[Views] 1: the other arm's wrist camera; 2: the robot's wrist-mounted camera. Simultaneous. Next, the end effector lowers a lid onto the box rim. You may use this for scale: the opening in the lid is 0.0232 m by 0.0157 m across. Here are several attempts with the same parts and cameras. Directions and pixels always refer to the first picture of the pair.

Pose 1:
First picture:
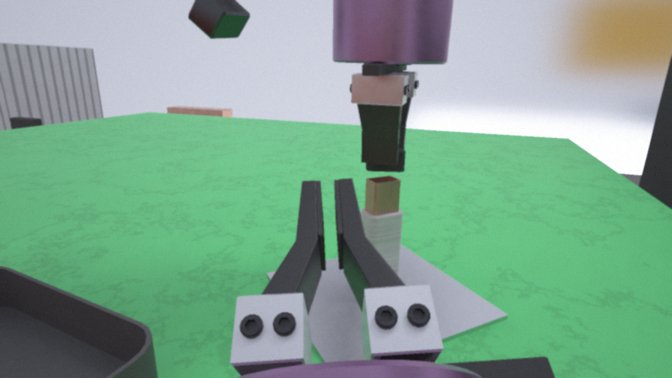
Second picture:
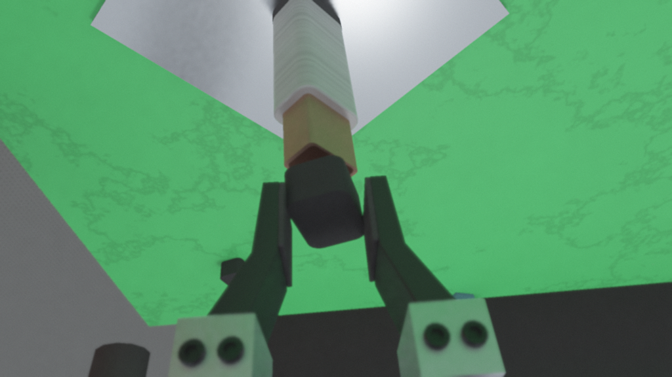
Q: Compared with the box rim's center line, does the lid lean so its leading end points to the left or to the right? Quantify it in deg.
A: 0°
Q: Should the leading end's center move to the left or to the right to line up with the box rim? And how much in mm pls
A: left, 0.5 mm
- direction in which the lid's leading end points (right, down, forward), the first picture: [-0.02, 0.97, 0.26]

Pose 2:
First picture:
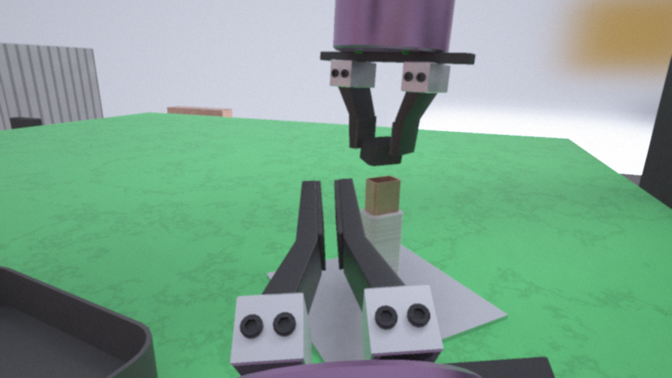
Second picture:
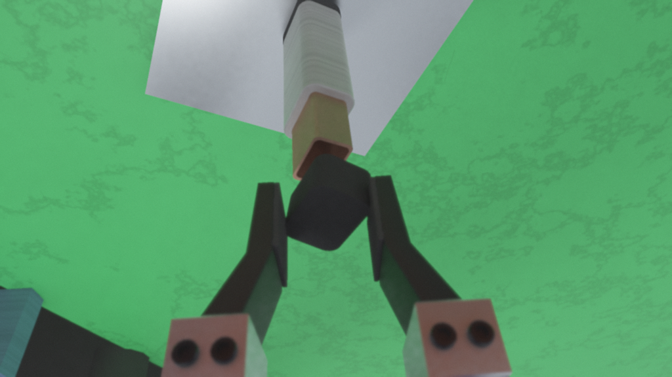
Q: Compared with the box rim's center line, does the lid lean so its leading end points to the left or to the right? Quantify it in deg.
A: left, 6°
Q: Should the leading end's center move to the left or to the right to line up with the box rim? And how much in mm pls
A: right, 2.9 mm
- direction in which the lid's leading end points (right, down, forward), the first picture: [-0.10, 0.90, 0.44]
